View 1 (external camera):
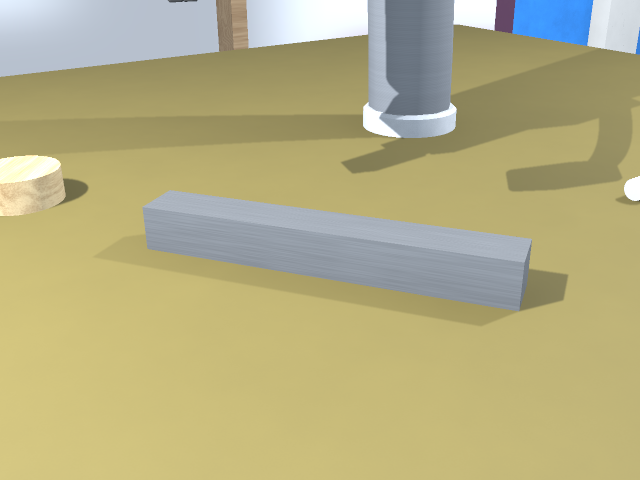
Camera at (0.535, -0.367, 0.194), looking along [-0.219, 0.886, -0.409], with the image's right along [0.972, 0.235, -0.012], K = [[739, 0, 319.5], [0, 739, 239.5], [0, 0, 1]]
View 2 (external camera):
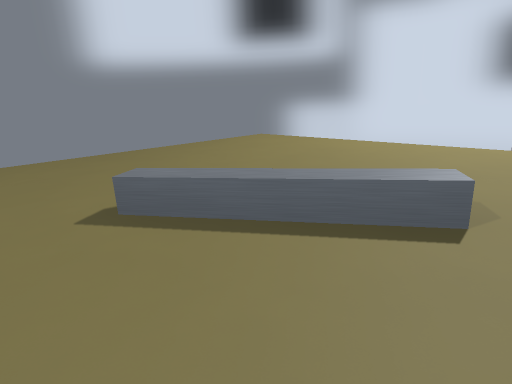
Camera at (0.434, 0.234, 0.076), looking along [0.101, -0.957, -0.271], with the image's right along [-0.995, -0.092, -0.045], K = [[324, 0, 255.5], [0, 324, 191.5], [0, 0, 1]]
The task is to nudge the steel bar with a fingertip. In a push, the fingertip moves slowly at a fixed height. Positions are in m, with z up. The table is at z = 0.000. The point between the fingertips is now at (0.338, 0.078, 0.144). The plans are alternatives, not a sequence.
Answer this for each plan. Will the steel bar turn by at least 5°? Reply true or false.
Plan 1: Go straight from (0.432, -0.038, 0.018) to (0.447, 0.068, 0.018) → true
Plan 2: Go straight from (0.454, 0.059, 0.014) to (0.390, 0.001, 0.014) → true
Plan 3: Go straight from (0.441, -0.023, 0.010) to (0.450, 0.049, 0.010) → true
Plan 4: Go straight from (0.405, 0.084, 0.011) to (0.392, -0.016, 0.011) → true
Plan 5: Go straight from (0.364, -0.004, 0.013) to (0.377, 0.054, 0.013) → true
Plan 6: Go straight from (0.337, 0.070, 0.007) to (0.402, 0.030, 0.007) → true
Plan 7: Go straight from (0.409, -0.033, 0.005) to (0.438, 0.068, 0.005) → true
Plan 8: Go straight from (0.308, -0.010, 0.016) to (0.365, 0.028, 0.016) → true
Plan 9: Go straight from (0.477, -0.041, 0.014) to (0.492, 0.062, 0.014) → true
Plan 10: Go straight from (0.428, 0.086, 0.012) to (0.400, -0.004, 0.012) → true
